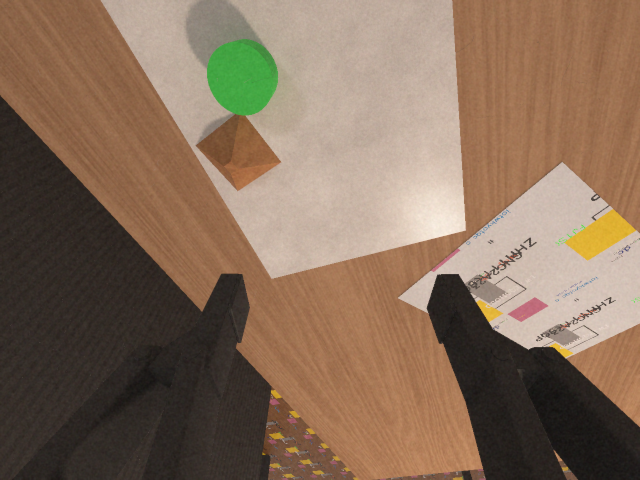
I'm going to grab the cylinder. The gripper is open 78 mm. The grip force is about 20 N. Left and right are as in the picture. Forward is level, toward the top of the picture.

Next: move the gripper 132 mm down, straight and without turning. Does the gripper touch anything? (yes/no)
no

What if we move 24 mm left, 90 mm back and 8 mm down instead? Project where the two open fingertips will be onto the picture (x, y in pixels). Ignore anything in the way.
(233, 380) and (357, 381)

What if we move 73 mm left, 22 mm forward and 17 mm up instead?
(10, 282) and (241, 282)

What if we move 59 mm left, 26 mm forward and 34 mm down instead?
(125, 198) and (293, 197)

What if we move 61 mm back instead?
(263, 368) and (405, 369)
